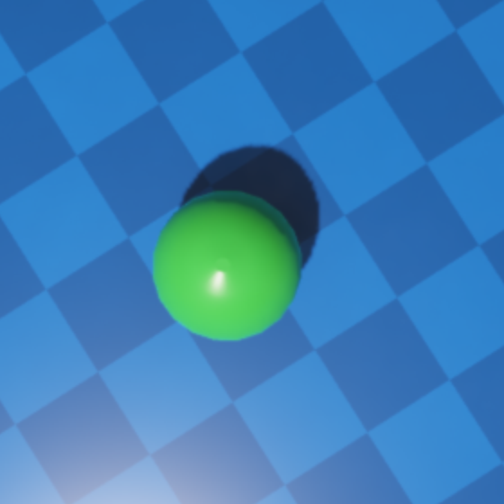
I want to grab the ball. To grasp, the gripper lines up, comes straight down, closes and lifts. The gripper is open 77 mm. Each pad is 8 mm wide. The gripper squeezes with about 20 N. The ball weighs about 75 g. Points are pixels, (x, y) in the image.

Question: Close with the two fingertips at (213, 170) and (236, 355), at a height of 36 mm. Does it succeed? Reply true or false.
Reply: true
